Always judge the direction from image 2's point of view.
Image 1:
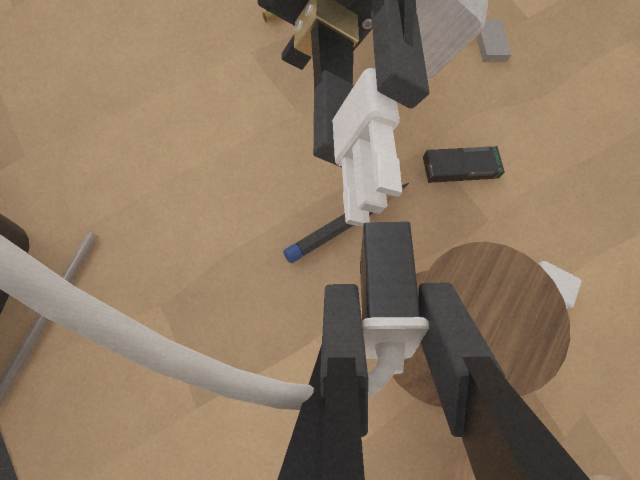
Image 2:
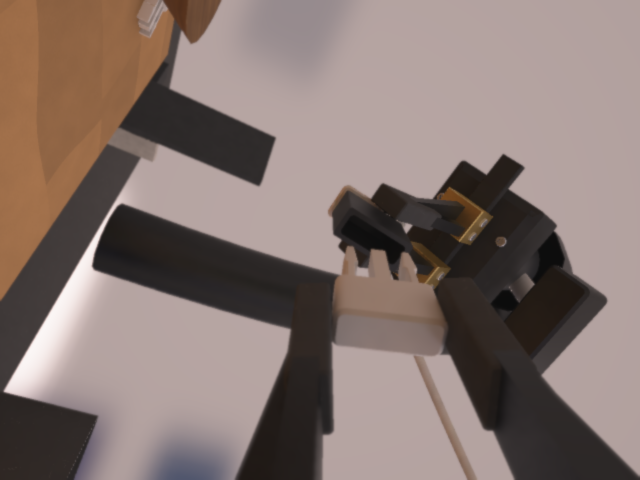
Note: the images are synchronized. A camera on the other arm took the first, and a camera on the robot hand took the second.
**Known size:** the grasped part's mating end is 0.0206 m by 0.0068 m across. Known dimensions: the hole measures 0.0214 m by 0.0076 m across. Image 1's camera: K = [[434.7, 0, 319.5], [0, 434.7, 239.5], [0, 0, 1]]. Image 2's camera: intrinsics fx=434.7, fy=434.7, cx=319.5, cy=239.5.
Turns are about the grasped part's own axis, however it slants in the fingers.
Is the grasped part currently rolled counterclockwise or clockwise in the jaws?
clockwise

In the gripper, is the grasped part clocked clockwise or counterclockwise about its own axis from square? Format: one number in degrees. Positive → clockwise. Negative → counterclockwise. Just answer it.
+9
